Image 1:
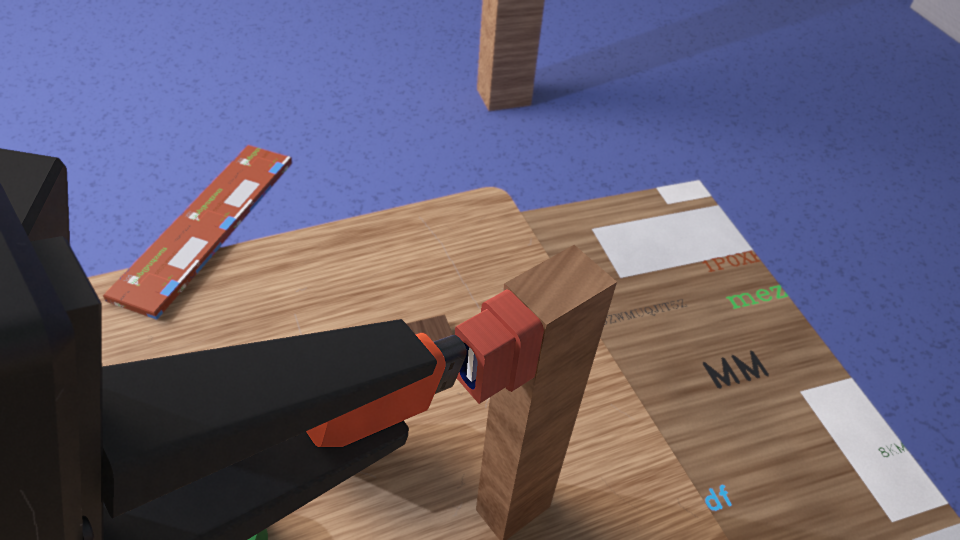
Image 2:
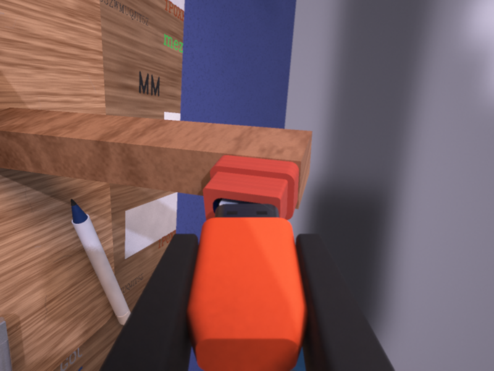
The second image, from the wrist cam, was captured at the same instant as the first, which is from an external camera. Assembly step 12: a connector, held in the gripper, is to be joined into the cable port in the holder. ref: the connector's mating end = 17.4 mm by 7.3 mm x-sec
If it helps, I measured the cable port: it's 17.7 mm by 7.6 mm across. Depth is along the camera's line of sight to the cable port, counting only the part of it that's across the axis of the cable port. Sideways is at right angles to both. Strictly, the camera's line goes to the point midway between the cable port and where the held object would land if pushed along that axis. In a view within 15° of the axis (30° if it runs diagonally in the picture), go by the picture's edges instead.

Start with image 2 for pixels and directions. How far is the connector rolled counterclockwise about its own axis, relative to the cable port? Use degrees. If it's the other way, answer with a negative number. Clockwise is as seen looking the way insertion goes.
-2
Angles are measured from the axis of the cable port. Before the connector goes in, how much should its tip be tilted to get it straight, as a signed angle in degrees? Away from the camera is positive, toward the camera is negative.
-7°
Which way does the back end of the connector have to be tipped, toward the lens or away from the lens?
Away from the lens
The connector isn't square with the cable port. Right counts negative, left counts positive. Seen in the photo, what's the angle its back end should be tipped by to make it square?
15°
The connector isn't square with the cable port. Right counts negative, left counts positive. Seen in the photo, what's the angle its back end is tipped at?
-15°
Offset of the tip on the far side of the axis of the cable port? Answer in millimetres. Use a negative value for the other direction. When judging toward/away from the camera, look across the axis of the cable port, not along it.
-3.2
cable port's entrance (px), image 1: x=467, y=366
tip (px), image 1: x=452, y=361
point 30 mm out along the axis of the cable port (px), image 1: x=374, y=422
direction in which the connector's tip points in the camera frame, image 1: [0.73, -0.21, 0.64]
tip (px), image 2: x=247, y=214
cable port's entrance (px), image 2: x=241, y=211
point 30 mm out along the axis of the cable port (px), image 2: x=199, y=287
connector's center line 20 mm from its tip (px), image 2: x=247, y=265
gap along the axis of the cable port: 3.8 mm
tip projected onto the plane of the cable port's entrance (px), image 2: x=250, y=206
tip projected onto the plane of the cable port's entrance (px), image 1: x=463, y=354
